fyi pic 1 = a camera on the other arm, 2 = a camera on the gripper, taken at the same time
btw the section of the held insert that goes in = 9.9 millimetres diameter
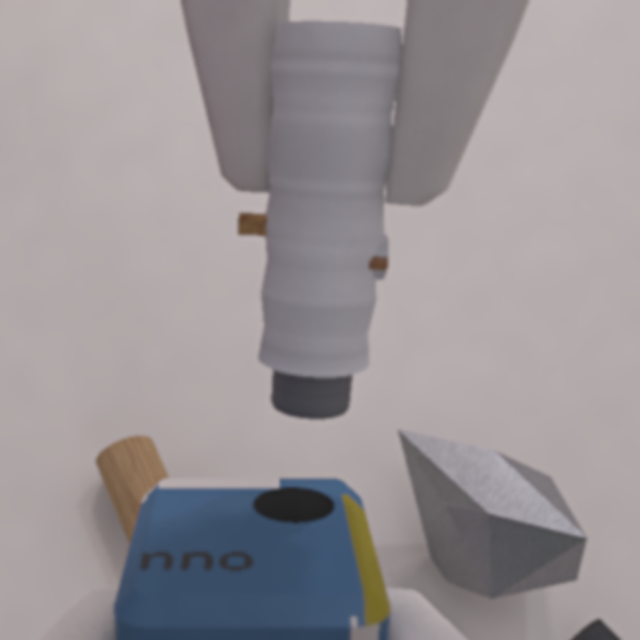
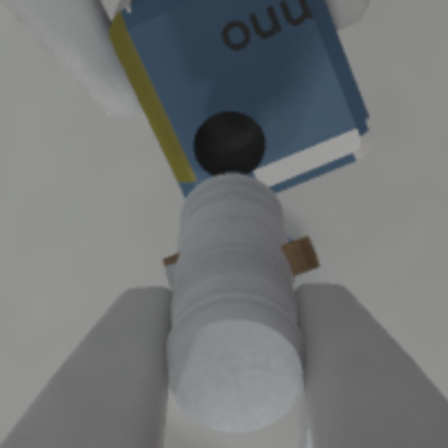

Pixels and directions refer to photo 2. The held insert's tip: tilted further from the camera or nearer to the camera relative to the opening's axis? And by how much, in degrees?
0.6 deg nearer
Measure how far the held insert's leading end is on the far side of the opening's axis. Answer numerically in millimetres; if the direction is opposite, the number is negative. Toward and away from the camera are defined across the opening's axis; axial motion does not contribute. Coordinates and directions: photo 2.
4.2
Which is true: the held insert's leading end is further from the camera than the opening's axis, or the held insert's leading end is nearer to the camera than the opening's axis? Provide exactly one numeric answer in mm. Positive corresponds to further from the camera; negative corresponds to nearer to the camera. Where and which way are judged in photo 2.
4.2
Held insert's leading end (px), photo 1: [310, 406]
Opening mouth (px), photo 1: [293, 504]
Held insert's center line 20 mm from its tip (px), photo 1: [322, 238]
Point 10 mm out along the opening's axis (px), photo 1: [295, 430]
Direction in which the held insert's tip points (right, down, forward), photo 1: [-0.04, 0.89, 0.46]
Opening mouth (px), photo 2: [229, 145]
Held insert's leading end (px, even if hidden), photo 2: [231, 204]
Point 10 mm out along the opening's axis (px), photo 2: [232, 170]
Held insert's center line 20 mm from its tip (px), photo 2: [233, 274]
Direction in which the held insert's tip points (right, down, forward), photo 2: [0.02, -0.38, 0.92]
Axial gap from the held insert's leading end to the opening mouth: 11.7 mm
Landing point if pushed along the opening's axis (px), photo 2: [227, 173]
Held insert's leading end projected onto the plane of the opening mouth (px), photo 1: [307, 491]
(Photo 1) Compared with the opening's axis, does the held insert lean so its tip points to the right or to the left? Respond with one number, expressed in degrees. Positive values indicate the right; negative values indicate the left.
-2.3
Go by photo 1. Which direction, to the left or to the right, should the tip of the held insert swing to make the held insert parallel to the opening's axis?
Right
